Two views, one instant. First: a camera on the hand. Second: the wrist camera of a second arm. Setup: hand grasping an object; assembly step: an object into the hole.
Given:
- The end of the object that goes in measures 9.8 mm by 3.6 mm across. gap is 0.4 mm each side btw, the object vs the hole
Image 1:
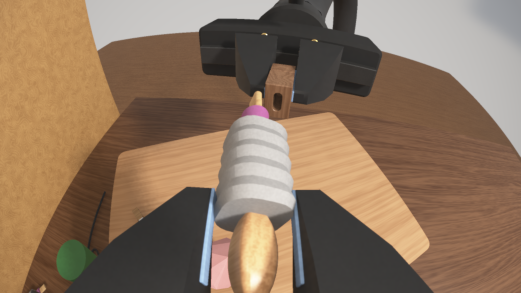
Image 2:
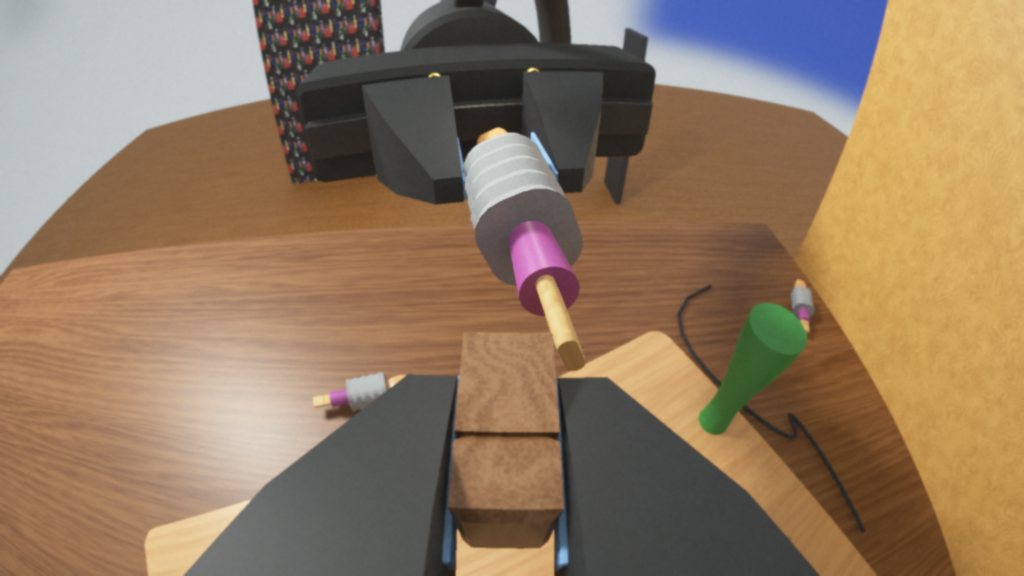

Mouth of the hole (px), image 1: (277, 102)
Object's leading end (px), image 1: (255, 98)
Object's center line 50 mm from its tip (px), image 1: (253, 184)
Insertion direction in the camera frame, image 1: [0.19, -0.68, 0.71]
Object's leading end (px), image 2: (572, 356)
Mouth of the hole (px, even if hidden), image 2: (507, 368)
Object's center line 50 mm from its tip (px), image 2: (514, 196)
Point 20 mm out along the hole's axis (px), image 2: (508, 284)
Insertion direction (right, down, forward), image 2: [-0.01, 0.70, -0.72]
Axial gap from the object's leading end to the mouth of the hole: 2 mm
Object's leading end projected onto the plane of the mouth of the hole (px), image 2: (573, 364)
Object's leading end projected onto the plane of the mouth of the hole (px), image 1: (256, 97)
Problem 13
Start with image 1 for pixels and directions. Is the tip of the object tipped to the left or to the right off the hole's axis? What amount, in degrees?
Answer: Left, 11 deg
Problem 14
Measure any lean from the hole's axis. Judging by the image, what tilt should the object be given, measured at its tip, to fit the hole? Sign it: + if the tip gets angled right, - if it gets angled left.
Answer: 11°
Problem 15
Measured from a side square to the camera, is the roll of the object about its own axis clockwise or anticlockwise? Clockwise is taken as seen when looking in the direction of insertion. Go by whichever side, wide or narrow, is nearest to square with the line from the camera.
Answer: Clockwise
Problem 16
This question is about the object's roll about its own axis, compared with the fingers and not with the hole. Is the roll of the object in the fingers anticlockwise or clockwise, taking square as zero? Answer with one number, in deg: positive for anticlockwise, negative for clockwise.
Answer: -22
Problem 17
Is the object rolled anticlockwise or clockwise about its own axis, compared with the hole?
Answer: Clockwise
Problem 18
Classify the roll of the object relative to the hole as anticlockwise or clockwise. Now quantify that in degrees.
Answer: Clockwise, 22 deg
